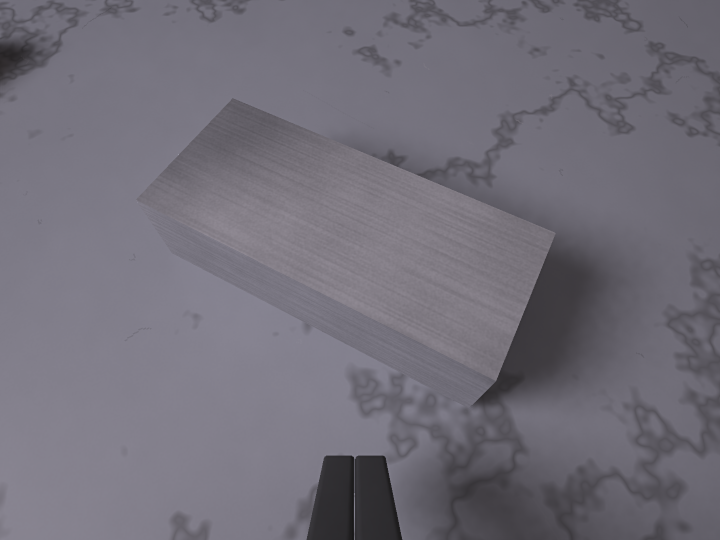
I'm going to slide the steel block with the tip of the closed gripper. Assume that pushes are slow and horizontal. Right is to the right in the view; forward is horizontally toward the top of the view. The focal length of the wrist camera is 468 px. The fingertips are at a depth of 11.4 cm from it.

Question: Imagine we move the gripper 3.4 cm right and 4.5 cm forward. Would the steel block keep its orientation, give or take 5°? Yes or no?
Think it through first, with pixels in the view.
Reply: The push goes from (354, 480) to (474, 310).
In the view, it goes mostly up.
The center of mass is at (343, 244). Projected to the push's height, it's at (343, 230).
The push's line passes right of the center of mass.
Pushing up, right of the center of mass, turns it counterclockwise.
Answer: No

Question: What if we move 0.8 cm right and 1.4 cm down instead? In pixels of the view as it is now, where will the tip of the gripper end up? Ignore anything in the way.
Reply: (384, 484)
